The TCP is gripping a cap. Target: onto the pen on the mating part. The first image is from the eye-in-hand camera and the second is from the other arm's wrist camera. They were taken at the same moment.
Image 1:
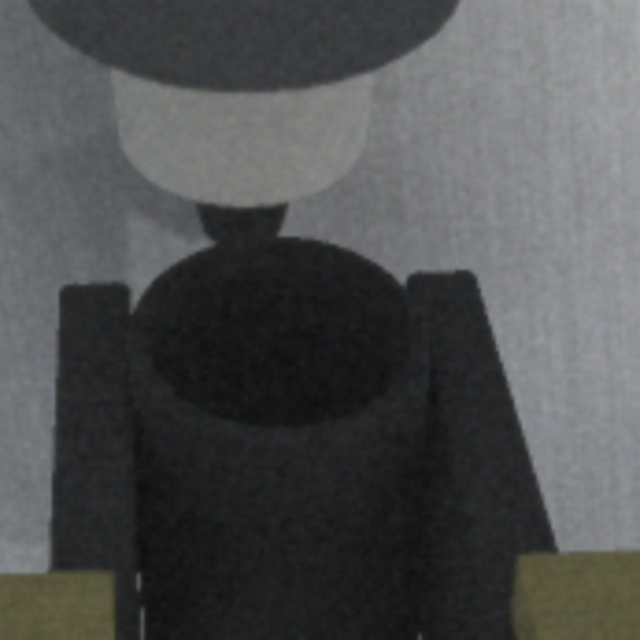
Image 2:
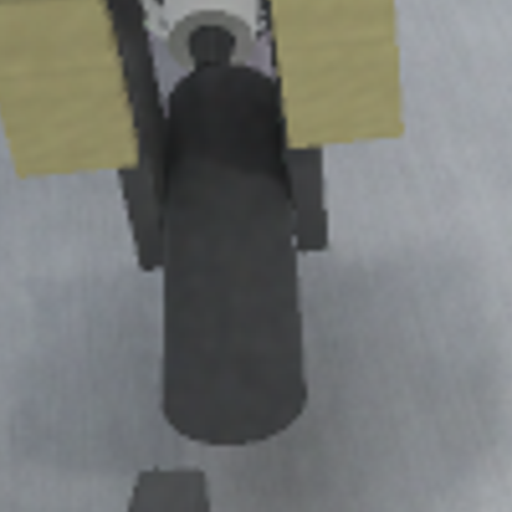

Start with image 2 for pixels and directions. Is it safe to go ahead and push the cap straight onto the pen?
No. Move the cap 2.0 mm to the left. Then slide it straight on.
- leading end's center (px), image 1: [277, 328]
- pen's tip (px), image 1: [241, 223]
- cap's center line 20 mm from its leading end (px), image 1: [280, 593]
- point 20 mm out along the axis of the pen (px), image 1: [241, 497]
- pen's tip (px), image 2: [211, 71]
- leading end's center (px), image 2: [226, 106]
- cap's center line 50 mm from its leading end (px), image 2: [234, 390]
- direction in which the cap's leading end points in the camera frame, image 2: [-0.16, -0.60, 0.79]
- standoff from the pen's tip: 7.5 mm
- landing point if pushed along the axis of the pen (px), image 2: [225, 70]
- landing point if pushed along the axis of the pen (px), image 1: [278, 219]

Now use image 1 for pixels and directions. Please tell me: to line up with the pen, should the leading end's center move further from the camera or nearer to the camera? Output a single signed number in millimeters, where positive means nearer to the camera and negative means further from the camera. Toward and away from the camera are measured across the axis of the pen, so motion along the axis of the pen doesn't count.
0.4
